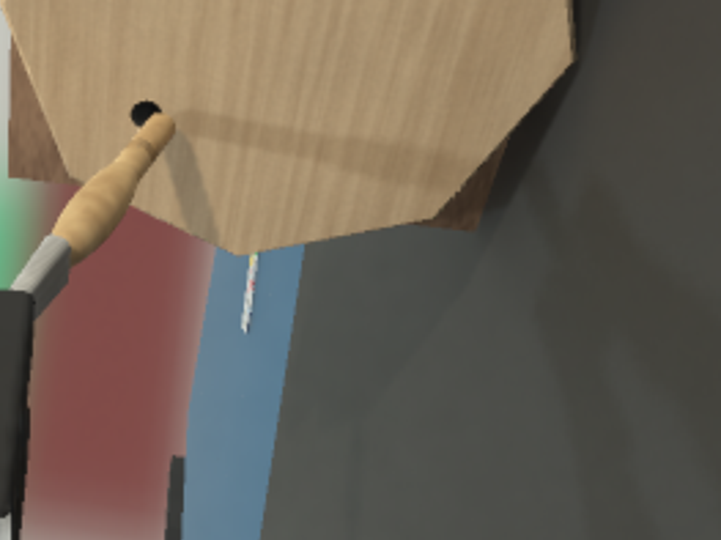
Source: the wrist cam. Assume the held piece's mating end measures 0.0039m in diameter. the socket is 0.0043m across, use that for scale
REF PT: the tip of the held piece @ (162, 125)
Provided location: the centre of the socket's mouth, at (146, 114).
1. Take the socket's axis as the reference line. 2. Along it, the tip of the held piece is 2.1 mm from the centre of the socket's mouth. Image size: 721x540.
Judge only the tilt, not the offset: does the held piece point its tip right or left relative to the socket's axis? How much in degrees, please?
right, 17°
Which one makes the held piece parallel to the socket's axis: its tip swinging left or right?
left
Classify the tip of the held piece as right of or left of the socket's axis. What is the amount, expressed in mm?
right, 2.3 mm
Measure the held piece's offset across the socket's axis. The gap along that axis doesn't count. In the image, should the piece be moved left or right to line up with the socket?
Left
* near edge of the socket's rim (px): (148, 100)
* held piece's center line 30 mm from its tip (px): (69, 244)
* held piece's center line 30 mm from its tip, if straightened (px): (147, 262)
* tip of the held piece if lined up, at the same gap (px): (145, 122)
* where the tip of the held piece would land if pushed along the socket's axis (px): (163, 117)
